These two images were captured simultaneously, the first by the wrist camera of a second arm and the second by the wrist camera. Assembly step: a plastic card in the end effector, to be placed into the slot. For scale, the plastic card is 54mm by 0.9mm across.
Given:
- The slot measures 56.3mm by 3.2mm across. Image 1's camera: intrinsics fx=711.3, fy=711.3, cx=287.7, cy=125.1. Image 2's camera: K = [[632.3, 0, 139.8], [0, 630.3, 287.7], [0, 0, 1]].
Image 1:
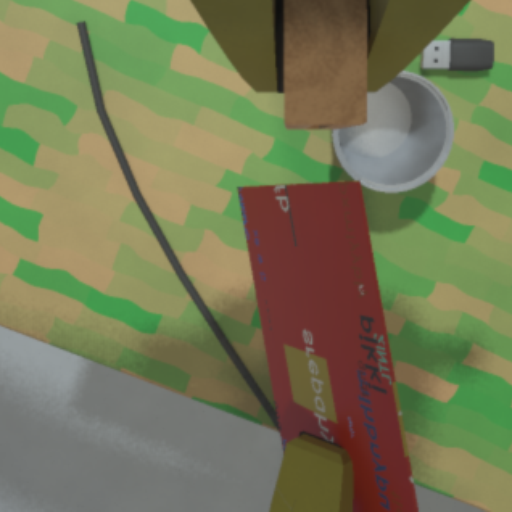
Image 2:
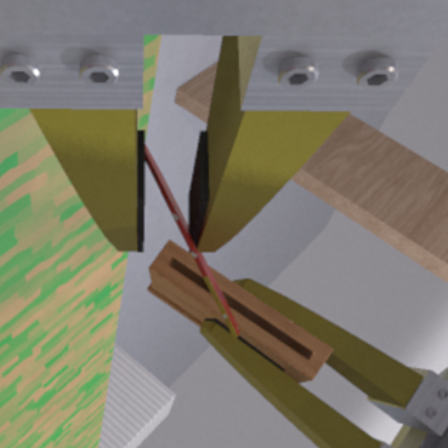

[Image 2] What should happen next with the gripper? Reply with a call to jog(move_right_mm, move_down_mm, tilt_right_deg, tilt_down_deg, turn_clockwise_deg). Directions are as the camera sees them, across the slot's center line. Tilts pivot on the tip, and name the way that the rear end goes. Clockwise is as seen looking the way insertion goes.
jog(12.9, 15.7, 6, -8, -29)
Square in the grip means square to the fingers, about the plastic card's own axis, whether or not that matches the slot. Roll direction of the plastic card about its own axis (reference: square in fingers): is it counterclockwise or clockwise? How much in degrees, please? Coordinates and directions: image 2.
27 degrees counterclockwise
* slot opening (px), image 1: [316, 127]
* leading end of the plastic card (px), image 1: [289, 184]
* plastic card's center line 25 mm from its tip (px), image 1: [309, 295]
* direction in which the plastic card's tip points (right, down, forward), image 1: [-0.17, -0.98, 0.01]
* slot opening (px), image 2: [239, 307]
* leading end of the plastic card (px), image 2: [200, 253]
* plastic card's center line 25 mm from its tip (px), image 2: [194, 244]
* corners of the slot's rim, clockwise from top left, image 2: [172, 256], [314, 352], [308, 360], [167, 264]
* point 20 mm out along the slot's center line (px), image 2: [245, 297]
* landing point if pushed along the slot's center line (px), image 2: [199, 262]
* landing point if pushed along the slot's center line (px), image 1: [289, 128]
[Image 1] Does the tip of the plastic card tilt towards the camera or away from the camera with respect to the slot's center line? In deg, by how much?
0 degrees
